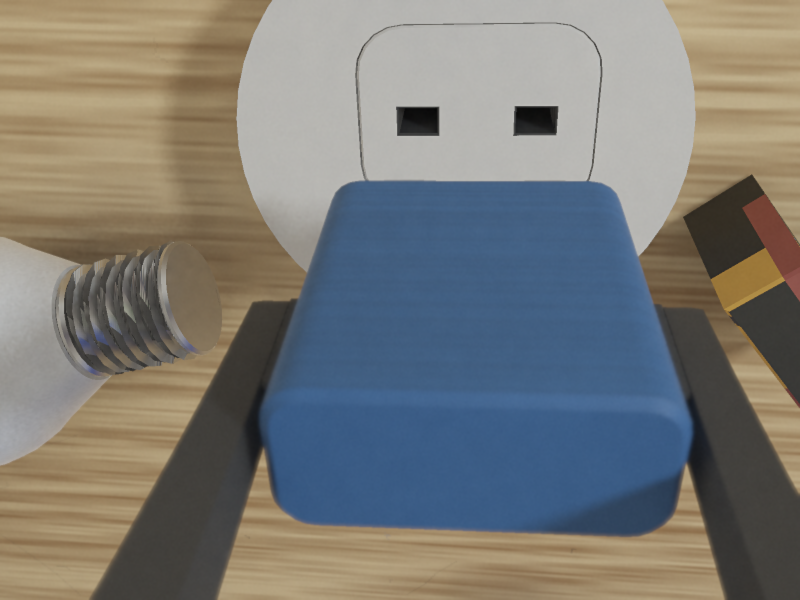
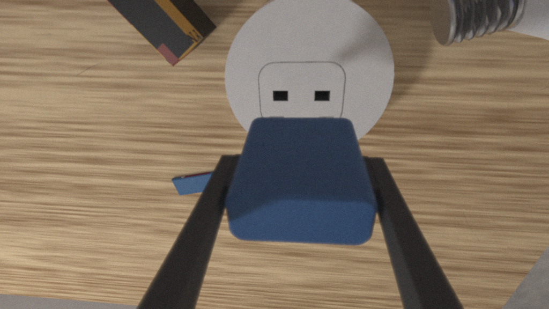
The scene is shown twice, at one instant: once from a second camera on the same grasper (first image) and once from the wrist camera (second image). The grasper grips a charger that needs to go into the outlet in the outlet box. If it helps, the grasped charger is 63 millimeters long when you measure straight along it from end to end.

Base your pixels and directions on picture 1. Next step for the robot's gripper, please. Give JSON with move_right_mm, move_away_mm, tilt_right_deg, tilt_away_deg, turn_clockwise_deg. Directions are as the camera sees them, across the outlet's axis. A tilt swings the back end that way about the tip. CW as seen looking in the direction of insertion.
{"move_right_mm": 0.3, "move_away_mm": -0.3, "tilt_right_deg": 0, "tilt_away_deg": 0, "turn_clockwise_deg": 0}
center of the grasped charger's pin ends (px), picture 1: [473, 189]
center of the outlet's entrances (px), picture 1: [476, 121]
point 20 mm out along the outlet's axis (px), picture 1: [475, 164]
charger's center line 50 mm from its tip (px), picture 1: [471, 388]
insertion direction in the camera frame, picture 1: [0.08, -0.54, 0.84]
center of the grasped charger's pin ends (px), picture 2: [301, 119]
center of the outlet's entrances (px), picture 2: [301, 95]
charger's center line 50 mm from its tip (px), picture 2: [299, 192]
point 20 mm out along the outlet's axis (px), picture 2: [300, 111]
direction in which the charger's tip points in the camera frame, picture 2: [0.08, -0.54, 0.84]
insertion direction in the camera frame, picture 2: [0.08, -0.54, 0.84]
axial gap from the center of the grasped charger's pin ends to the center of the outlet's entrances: 29.4 mm
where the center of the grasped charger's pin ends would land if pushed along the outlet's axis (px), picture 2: [301, 95]
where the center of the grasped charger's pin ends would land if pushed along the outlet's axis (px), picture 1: [475, 122]
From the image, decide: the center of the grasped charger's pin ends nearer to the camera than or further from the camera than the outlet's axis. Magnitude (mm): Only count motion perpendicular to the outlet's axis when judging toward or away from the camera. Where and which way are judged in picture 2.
nearer, 0.3 mm
